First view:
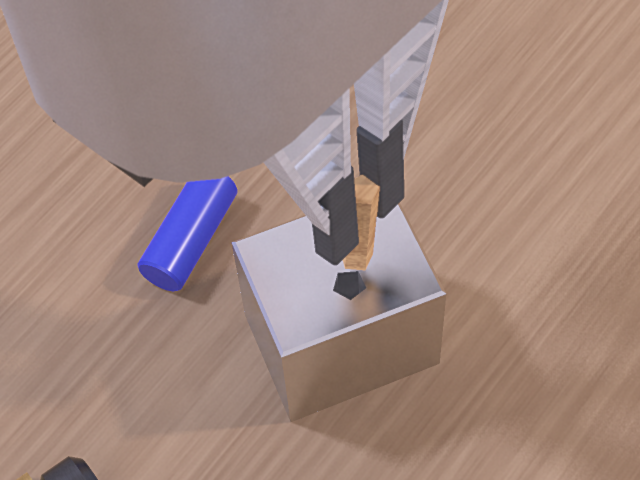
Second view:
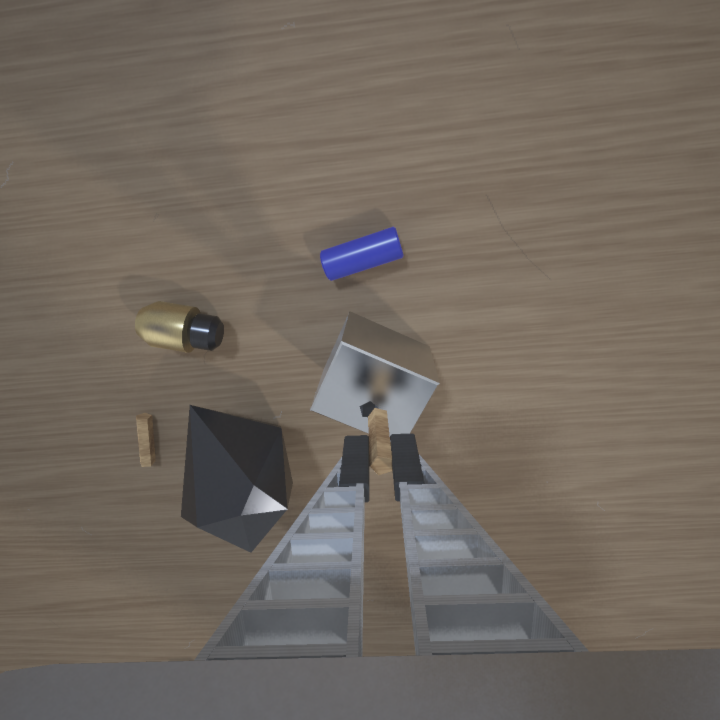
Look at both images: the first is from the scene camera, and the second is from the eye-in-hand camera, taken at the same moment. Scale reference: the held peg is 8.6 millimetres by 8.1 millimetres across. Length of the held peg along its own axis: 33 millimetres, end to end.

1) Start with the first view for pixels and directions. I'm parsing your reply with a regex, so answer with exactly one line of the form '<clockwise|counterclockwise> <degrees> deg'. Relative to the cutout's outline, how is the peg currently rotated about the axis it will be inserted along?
counterclockwise 27 deg
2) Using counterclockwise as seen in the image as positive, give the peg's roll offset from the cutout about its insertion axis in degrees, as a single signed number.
27
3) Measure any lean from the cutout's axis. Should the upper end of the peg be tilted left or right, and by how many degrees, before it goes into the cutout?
Left, 3 degrees
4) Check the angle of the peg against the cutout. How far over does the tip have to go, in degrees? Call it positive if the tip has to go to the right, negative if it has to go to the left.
+3°
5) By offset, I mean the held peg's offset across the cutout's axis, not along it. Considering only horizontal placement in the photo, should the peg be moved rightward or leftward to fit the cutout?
It should be moved leftward.
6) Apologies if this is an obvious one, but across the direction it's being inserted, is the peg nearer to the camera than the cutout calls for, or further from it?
further
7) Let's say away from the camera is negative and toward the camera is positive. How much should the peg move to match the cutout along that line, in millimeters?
+4.0 mm
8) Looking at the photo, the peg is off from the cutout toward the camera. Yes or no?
No
